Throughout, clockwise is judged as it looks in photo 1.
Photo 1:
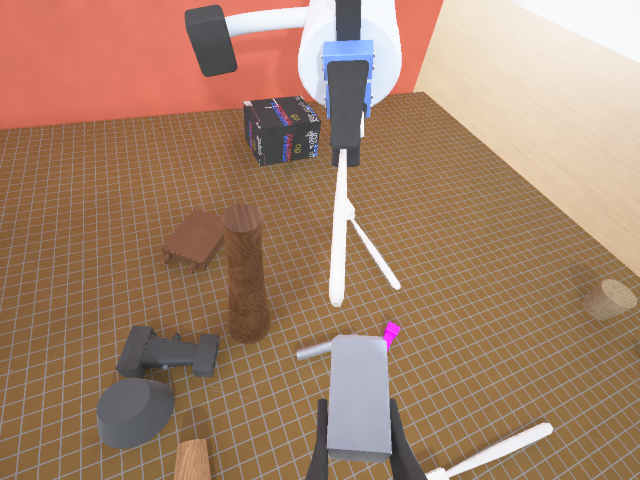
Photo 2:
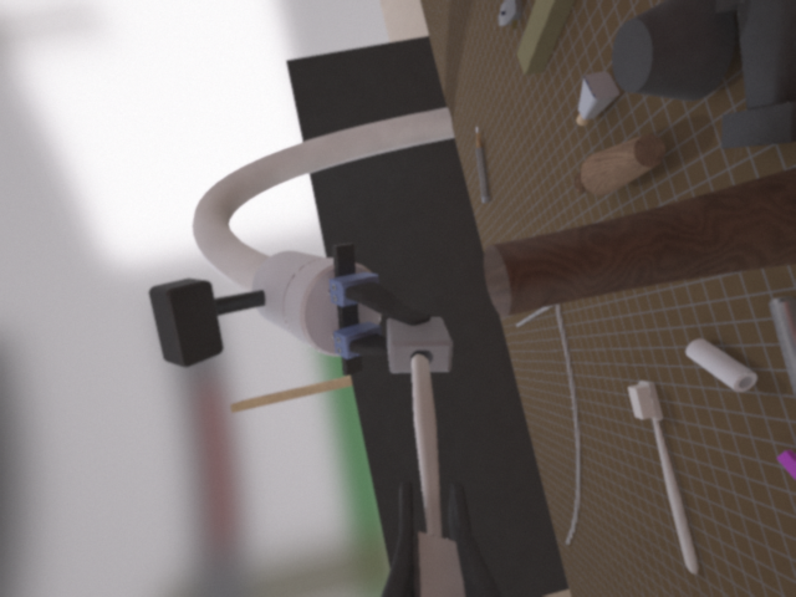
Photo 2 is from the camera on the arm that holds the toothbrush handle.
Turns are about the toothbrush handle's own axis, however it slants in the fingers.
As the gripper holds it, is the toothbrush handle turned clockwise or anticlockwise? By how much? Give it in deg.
anticlockwise, 19 deg
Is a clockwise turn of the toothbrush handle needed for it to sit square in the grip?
yes
